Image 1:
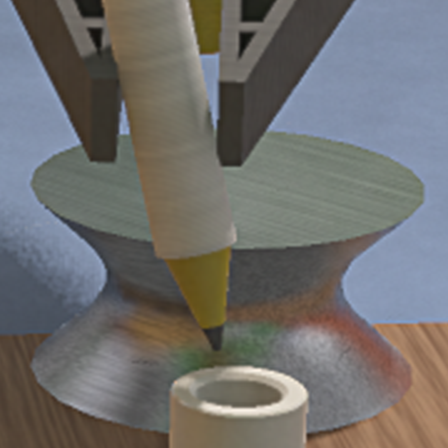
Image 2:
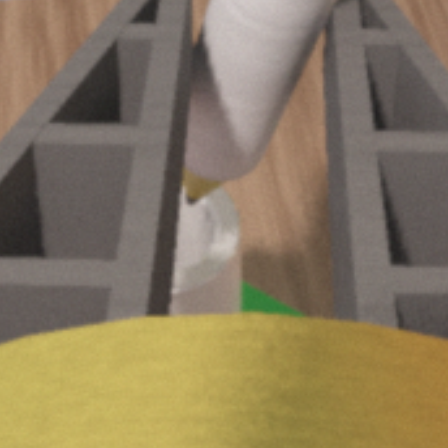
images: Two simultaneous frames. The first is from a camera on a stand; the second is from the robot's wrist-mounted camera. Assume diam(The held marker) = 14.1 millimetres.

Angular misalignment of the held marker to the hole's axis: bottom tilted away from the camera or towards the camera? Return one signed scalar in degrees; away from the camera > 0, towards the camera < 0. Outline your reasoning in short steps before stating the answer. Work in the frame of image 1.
If it were straight, the held marker would be seen about 69° from end-on
It's seen about 76° from end-on
Its tail end leans 76 - 69 = 7° away from the camera, so its bottom points towards the camera
So: -7
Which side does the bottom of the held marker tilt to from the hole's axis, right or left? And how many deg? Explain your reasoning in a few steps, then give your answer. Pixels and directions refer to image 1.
Bottom at [217, 350]
50 mm back along its center line: [159, 69]
If it were straight, that would be at [226, 70]
The difference has a component of 67.6 px left
At about 5.99 px/mm, that's 67.6 / 5.99 = 11.3 mm
Its tail end leans asin(11.3 / 50) = 13° that way, so its bottom points right
So: right, 13°
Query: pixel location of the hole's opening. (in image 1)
[239, 390]
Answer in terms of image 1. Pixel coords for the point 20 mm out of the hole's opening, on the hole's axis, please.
[242, 280]
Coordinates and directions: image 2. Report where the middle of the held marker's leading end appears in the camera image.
[190, 201]
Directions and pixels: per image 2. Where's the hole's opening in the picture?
[166, 227]
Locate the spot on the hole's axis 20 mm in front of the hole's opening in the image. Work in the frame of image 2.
[161, 146]
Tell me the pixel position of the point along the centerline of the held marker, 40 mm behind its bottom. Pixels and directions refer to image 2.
[252, 48]
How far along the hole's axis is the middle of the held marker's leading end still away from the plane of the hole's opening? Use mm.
7.1 mm
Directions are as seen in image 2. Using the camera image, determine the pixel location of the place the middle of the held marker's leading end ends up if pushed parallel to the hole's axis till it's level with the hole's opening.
[191, 228]
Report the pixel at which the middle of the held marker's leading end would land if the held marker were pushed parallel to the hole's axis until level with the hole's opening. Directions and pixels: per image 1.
[216, 388]
